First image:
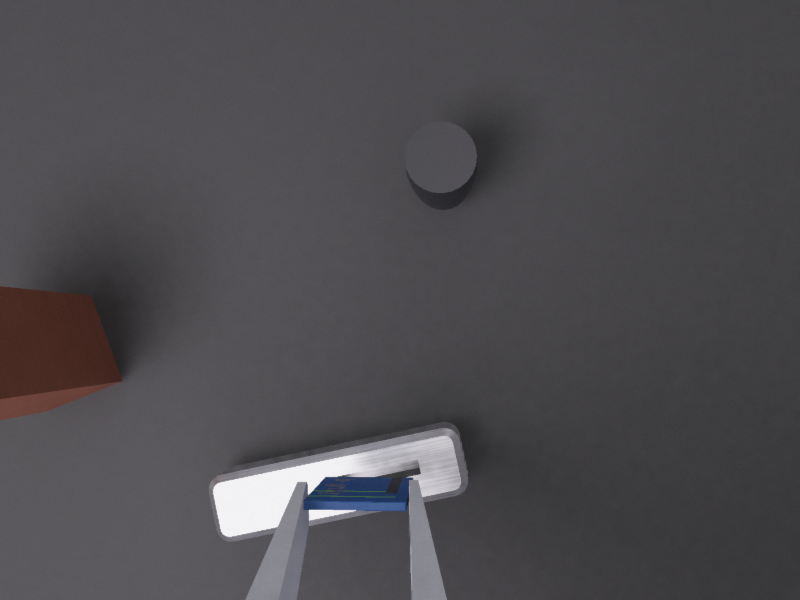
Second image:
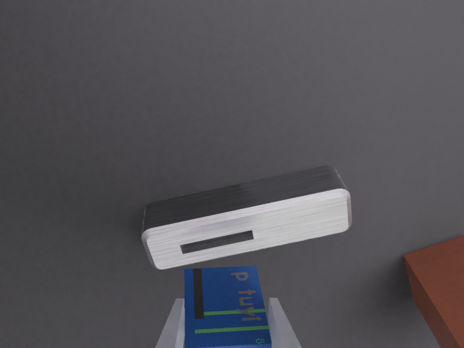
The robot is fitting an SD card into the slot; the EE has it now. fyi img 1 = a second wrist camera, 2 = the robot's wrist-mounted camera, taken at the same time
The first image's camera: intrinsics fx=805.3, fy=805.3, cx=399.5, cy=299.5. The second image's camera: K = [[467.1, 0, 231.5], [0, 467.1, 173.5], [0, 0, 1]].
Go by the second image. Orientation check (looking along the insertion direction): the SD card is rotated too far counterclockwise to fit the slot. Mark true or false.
False
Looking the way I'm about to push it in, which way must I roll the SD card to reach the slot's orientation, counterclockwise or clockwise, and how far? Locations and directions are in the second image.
Counterclockwise, 12°.
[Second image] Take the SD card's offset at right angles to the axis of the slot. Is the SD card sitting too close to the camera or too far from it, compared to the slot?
Too far
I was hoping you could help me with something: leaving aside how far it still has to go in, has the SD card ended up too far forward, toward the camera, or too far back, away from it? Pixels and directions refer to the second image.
back
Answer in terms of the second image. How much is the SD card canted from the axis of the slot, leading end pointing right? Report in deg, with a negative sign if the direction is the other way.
0
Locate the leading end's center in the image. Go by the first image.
(369, 480)
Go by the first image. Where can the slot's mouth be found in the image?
(375, 476)
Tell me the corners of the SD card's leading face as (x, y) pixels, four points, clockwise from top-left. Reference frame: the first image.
(325, 476), (413, 477), (413, 485), (325, 484)
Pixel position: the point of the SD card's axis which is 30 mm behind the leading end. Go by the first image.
(355, 504)
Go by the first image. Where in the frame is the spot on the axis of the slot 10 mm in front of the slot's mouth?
(371, 482)
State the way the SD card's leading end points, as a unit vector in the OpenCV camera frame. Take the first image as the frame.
[0.07, 0.04, 1.00]
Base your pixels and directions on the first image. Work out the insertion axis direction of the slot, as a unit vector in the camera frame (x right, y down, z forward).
[0.07, 0.04, 1.00]
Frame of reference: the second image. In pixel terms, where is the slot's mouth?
(217, 242)
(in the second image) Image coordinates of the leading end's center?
(220, 269)
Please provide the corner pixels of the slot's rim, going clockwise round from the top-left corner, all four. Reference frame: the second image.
(179, 245), (252, 229), (253, 239), (182, 254)
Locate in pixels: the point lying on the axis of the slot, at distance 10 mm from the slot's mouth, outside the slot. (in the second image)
(219, 261)
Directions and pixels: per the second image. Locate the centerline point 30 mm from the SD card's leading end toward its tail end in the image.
(228, 343)
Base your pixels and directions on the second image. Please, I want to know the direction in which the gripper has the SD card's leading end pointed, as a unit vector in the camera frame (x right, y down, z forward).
[-0.09, -0.51, 0.85]
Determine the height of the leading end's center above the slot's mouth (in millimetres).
13 mm
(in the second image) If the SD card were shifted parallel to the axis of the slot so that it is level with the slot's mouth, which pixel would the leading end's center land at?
(217, 244)
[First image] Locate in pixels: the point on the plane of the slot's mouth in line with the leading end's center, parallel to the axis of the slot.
(374, 472)
